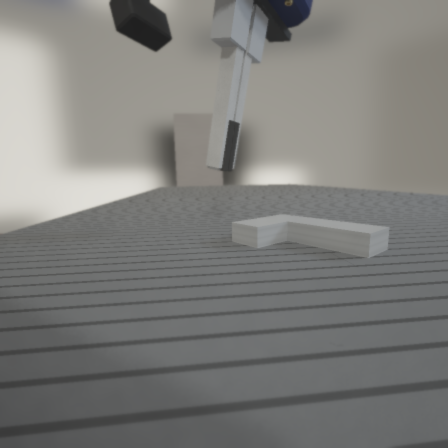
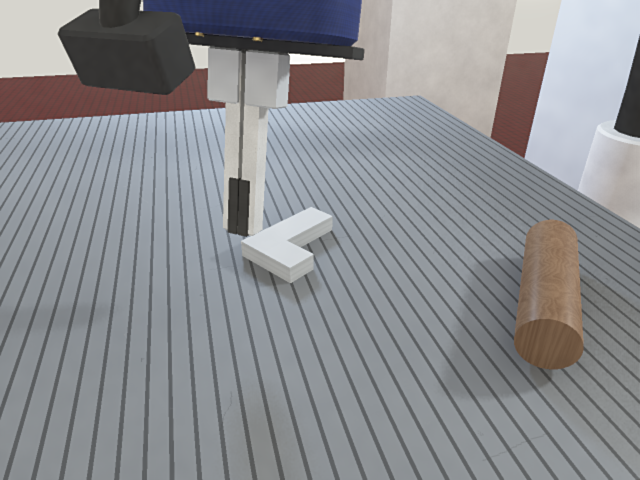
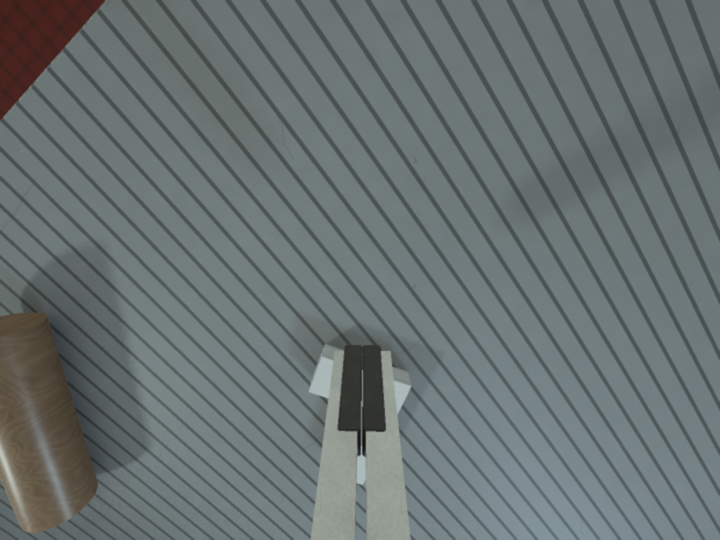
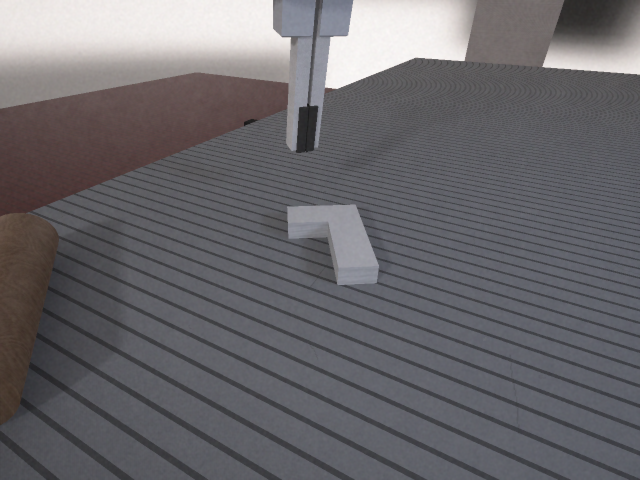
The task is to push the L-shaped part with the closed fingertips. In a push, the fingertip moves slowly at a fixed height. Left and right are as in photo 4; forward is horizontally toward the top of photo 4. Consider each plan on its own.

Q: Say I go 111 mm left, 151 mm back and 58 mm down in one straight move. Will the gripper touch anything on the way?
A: Yes

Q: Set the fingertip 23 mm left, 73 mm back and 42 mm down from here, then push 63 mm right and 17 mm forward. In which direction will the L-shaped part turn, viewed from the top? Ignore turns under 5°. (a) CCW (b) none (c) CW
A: a

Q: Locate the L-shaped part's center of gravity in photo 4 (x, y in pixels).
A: (336, 234)
